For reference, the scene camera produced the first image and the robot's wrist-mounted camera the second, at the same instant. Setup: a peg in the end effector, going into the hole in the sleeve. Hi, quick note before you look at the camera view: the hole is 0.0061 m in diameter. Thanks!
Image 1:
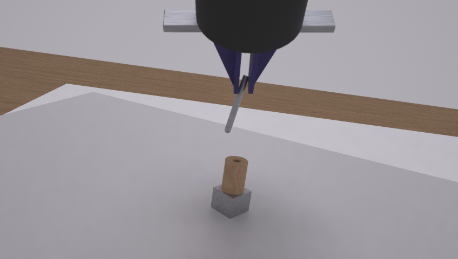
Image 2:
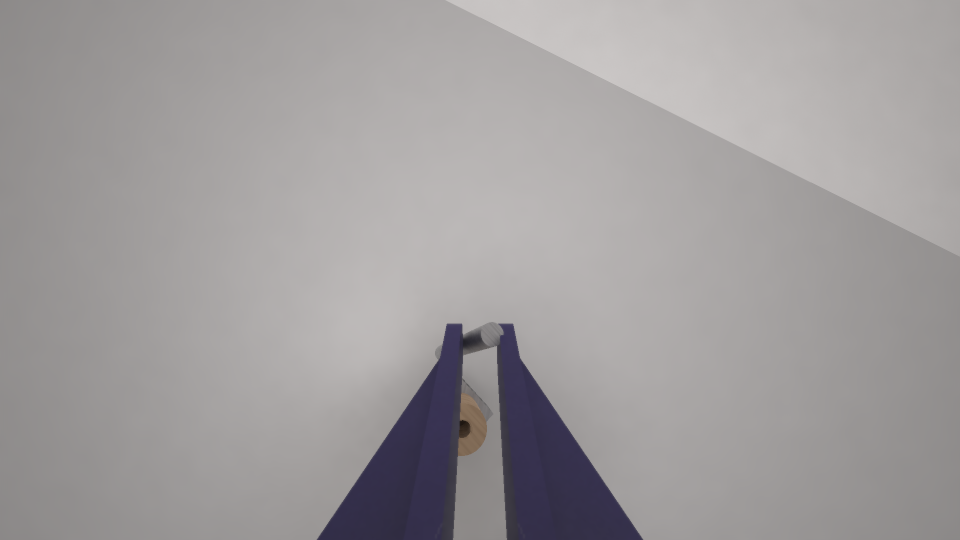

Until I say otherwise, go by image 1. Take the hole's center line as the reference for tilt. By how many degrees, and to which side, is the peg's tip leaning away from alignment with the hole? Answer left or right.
11 degrees, left
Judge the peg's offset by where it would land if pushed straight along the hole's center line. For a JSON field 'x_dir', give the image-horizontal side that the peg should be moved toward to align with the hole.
right
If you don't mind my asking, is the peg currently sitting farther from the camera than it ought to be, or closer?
farther
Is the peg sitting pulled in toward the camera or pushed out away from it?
Pushed out away from the camera, 26.7 mm.
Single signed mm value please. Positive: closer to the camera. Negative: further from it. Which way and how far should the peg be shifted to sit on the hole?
26.7
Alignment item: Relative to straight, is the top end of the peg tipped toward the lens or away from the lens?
The top end is tipped 9° away from the lens.
